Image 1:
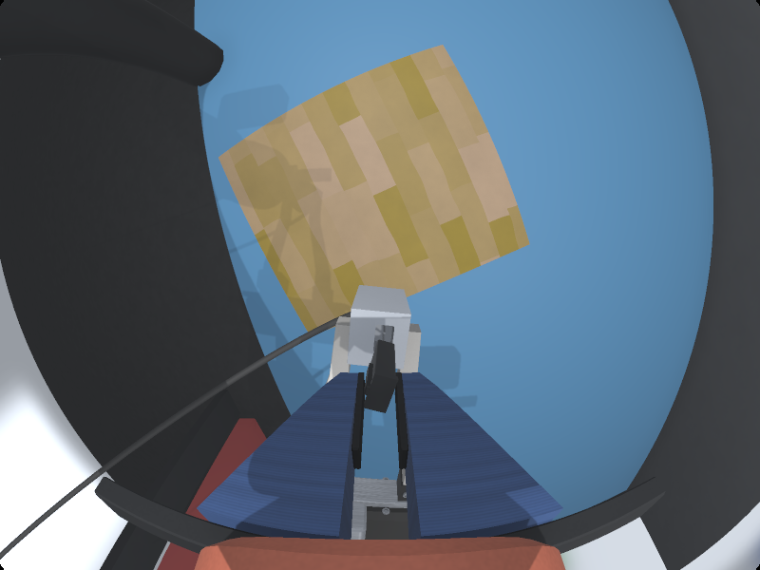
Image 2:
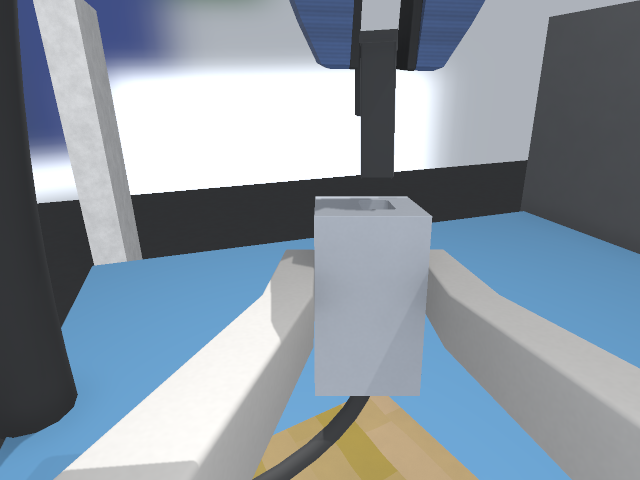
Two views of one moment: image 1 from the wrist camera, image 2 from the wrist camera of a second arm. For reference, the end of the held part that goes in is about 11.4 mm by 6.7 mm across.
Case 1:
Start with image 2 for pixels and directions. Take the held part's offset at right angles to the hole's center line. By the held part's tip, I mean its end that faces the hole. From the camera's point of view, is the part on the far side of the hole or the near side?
The near side
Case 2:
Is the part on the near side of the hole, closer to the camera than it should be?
Yes
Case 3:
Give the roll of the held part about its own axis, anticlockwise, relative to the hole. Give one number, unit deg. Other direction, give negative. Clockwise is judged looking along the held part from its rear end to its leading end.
-10
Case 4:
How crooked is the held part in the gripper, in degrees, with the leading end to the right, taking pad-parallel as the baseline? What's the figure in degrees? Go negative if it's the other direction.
2
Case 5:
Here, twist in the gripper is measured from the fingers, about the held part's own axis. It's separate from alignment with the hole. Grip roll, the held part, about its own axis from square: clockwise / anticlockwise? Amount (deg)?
Clockwise, 16°
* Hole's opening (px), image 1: [383, 339]
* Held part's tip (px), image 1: [382, 354]
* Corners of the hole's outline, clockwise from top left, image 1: [375, 324], [394, 326], [391, 353], [373, 351]
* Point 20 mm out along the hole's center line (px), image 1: [383, 362]
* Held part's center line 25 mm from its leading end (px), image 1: [380, 389]
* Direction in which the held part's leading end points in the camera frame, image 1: [0.03, -0.22, 0.97]
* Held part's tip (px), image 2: [377, 175]
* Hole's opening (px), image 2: [375, 204]
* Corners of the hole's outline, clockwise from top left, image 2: [357, 200], [387, 200], [396, 209], [362, 209]
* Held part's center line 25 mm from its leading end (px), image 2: [379, 51]
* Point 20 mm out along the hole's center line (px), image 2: [378, 113]
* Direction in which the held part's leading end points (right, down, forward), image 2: [0.02, 0.97, 0.26]
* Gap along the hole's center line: 0.0070 m
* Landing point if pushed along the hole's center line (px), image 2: [376, 207]
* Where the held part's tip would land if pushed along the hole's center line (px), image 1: [382, 346]
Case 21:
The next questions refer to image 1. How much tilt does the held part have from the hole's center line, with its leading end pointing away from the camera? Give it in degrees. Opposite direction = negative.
0
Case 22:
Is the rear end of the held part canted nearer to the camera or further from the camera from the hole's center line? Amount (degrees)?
0°
